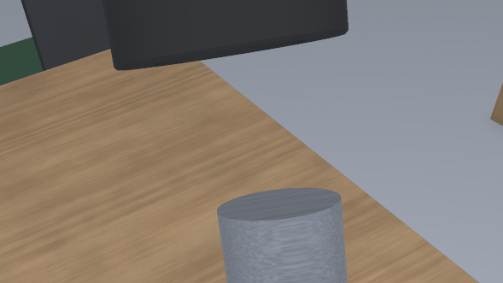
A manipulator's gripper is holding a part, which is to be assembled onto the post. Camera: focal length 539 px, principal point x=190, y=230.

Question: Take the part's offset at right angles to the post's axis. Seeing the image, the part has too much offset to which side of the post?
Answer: The left
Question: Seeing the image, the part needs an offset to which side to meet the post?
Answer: The right
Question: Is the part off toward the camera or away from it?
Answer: toward
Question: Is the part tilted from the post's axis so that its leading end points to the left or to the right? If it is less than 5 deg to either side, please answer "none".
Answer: none
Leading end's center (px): x=228, y=53
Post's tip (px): x=277, y=202
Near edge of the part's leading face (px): x=223, y=49
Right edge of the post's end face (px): x=340, y=195
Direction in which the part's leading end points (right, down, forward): [0.15, 0.95, 0.27]
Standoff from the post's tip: 17.7 mm
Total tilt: 0 deg
